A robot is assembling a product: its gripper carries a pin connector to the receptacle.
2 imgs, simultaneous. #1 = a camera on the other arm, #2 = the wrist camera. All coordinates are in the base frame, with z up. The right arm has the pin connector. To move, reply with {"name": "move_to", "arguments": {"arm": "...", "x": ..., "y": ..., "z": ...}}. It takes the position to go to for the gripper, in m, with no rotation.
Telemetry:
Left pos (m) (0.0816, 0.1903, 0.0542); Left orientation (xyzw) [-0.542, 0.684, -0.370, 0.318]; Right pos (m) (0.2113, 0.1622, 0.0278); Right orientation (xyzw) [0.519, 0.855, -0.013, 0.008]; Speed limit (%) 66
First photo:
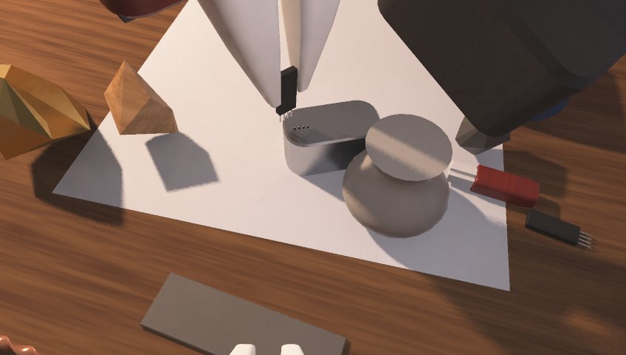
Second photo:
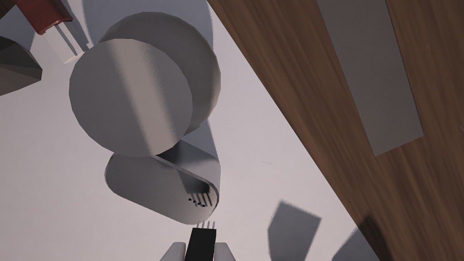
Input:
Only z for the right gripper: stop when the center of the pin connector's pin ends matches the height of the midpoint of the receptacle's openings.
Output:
{"name": "move_to", "arguments": {"arm": "right", "x": 0.2113, "y": 0.1622, "z": 0.0231}}
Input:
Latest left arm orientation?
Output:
[-0.542, 0.684, -0.370, 0.318]
